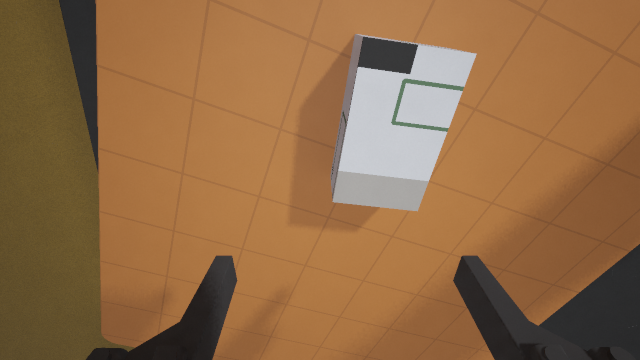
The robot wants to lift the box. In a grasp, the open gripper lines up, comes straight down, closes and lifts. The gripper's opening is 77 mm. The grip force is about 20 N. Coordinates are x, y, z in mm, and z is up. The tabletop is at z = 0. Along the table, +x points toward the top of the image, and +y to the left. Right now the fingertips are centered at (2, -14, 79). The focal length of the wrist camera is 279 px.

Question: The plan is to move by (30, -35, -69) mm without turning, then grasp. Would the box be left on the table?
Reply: No
